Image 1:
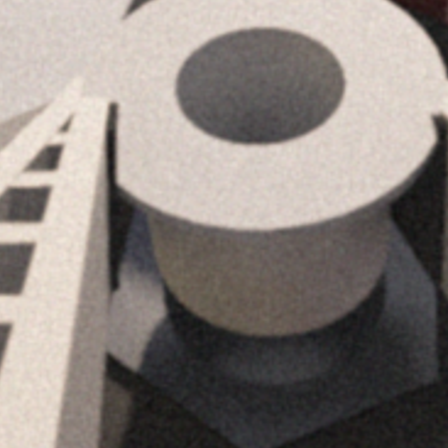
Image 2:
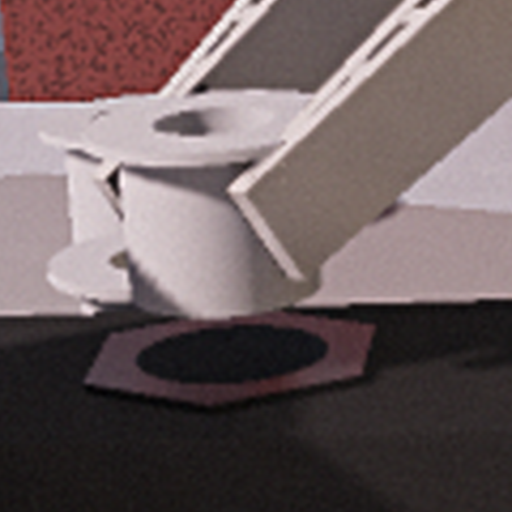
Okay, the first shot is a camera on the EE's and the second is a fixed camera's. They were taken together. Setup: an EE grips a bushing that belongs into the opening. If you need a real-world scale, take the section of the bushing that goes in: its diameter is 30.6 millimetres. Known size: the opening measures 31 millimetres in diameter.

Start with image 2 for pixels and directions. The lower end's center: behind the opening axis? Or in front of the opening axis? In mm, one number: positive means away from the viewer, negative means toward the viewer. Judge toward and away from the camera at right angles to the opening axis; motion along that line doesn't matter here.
0
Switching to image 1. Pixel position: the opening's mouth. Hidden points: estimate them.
(272, 280)
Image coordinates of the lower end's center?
(269, 232)
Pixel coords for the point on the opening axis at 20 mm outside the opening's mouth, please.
(265, 187)
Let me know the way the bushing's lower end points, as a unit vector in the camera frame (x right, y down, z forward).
[0.11, 0.74, 0.66]
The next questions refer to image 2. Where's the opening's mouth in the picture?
(231, 353)
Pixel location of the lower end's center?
(226, 289)
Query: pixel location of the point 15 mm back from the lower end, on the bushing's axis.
(218, 198)
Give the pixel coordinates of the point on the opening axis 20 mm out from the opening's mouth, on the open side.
(221, 233)
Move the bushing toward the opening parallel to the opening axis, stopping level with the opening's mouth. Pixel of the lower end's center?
(231, 353)
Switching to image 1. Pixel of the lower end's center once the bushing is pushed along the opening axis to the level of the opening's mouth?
(273, 280)
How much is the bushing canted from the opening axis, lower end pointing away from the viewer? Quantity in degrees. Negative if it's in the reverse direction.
0.2
